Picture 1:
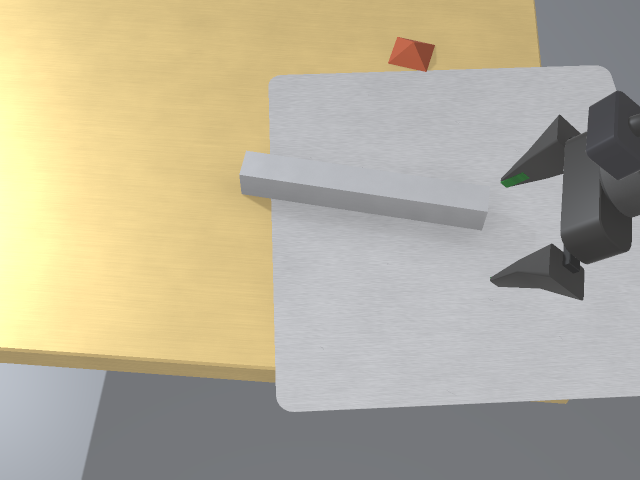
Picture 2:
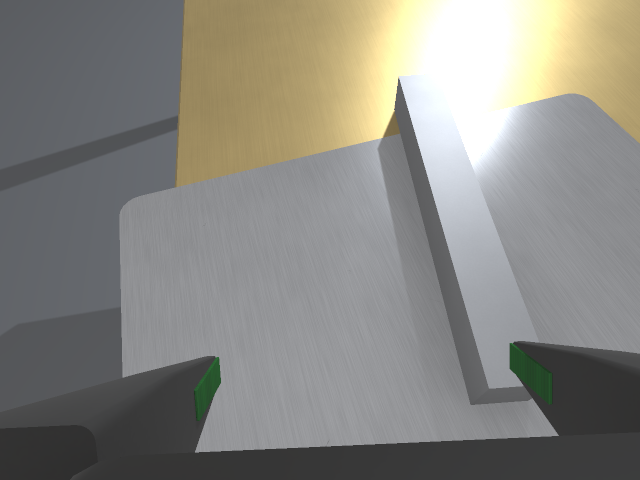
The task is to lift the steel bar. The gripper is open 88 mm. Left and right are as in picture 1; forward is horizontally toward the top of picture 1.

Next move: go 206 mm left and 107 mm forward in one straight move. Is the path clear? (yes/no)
yes
